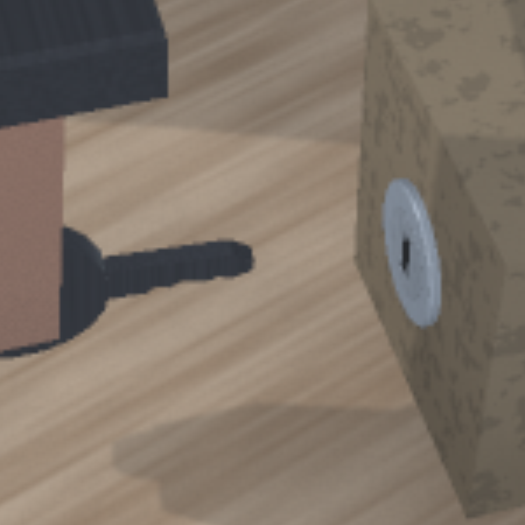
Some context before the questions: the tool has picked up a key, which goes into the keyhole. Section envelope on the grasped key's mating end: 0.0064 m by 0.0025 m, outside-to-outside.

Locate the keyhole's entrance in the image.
[405, 254]

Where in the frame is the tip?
[252, 257]

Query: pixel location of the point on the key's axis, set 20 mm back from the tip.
[100, 279]

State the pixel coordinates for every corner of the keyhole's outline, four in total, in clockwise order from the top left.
[404, 229], [410, 243], [407, 279], [401, 265]

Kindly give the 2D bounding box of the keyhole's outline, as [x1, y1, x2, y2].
[401, 229, 410, 279]

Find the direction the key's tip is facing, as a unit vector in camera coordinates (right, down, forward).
[0.97, -0.17, 0.19]

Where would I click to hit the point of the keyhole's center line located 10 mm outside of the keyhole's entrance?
[333, 269]

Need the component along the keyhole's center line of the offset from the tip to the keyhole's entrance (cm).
1.96 cm

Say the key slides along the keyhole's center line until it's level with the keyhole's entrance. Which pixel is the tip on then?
[393, 228]

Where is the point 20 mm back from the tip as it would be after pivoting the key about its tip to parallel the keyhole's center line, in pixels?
[102, 288]

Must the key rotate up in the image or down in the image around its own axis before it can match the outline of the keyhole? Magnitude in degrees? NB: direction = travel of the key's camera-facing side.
Unclear from this view: somewhere between 40 deg up and 7 deg up. I'd look again from closer, or from another side.

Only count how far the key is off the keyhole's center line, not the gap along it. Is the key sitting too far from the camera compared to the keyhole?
Yes

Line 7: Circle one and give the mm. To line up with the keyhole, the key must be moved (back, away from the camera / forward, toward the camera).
Forward, toward the camera, 3.5 mm
